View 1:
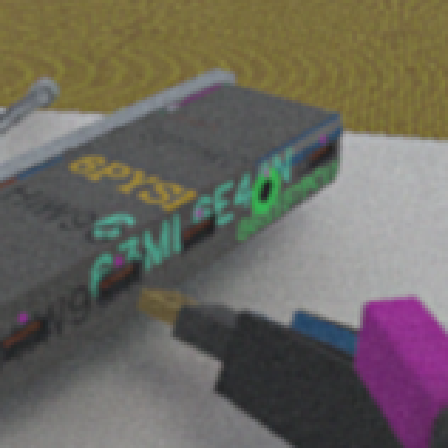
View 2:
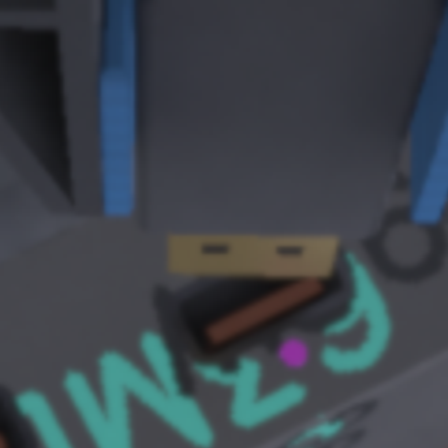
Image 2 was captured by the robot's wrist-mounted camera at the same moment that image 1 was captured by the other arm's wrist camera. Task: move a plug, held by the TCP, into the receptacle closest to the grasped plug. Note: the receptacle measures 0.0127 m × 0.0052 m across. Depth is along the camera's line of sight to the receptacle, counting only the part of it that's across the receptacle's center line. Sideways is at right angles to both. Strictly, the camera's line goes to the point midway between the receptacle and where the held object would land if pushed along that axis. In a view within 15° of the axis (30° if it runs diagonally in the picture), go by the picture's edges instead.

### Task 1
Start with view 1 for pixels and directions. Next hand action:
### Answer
Twist the plug 29° counterclockwise, as seen from its rear end. Move the plug 1.4 mm toward the camera. Then push it straight in.
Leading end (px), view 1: [155, 299]
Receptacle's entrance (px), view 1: [119, 281]
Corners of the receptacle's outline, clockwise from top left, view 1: [98, 283], [138, 260], [139, 279], [100, 303]
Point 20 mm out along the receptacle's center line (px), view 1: [186, 314]
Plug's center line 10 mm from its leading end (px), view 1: [189, 316]
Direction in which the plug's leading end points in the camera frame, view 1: [-0.72, -0.29, 0.64]
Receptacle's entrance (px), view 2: [260, 296]
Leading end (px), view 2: [249, 247]
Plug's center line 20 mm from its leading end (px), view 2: [264, 141]
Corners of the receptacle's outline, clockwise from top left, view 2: [173, 304], [315, 232], [347, 287], [204, 360]
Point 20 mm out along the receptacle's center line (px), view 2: [276, 203]
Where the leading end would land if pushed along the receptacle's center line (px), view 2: [242, 291]
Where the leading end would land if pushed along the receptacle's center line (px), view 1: [122, 283]
